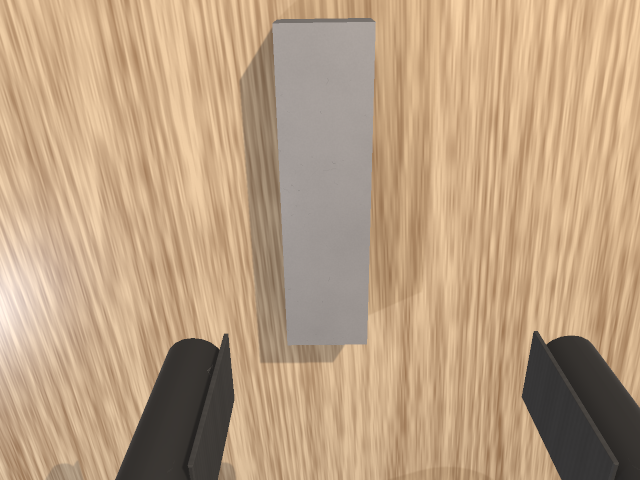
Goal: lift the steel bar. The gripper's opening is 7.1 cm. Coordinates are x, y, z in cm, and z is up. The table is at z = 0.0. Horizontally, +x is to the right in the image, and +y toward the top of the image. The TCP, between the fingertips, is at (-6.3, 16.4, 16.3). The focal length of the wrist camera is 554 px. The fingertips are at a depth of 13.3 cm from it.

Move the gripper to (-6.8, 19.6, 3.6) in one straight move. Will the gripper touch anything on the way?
No

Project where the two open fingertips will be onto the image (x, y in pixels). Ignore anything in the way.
(260, 117) and (427, 115)
